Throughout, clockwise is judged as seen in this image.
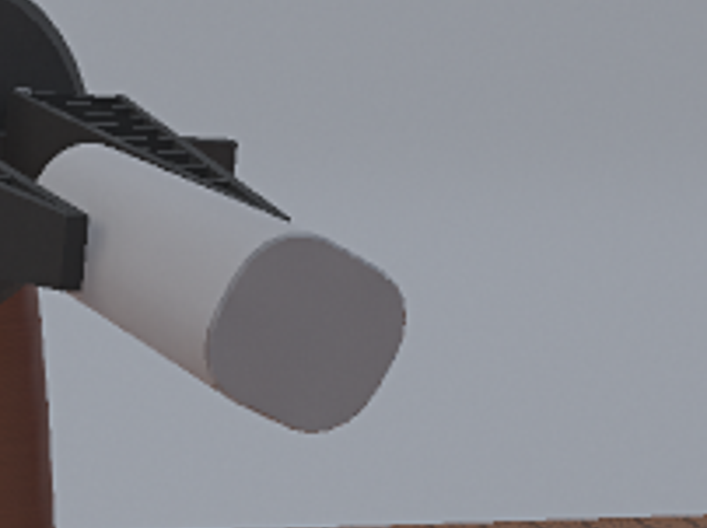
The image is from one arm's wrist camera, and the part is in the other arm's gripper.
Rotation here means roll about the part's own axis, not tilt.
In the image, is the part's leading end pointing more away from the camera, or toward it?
Toward
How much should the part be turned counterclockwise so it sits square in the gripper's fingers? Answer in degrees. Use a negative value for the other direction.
24
